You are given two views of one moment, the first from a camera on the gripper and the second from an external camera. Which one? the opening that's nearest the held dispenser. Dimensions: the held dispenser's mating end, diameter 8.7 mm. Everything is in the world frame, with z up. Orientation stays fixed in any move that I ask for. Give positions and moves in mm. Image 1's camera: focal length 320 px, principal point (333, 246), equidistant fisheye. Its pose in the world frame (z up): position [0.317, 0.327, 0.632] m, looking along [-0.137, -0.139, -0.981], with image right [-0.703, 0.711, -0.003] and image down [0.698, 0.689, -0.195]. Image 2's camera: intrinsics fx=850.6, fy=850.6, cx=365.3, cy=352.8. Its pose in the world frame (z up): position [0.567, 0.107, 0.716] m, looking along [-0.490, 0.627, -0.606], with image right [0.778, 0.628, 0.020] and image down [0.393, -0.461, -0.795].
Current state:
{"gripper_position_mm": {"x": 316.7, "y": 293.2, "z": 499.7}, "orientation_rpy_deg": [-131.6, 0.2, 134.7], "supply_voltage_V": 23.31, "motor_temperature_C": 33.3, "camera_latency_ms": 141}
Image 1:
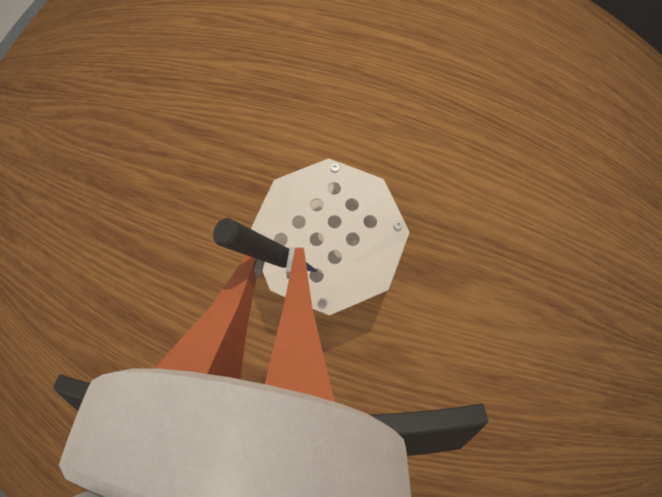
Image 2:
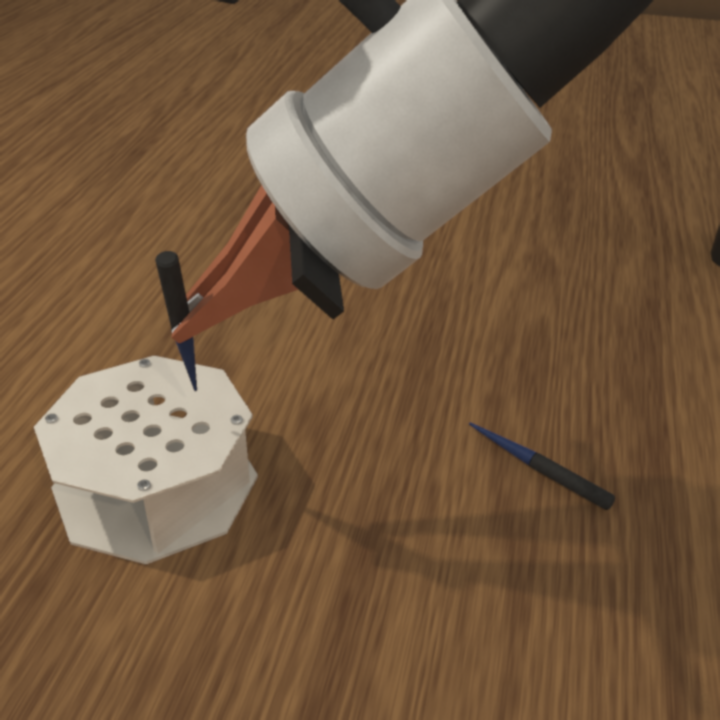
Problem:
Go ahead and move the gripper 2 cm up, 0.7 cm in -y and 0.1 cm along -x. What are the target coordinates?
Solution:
{"x": 315.7, "y": 286.2, "z": 519.7}
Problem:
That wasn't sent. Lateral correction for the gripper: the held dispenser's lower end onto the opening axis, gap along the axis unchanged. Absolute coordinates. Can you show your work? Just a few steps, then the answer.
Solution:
Now at {"x": 316.7, "y": 293.2, "z": 499.7}
Move by {"x": 0.7, "y": -0.4, "z": 0.0}
x: 316.7 + 0.7 = 317.4
y: 293.2 - 0.4 = 292.8
z: 499.7 + 0.0 = 499.7
Answer: {"x": 317.4, "y": 292.8, "z": 499.7}
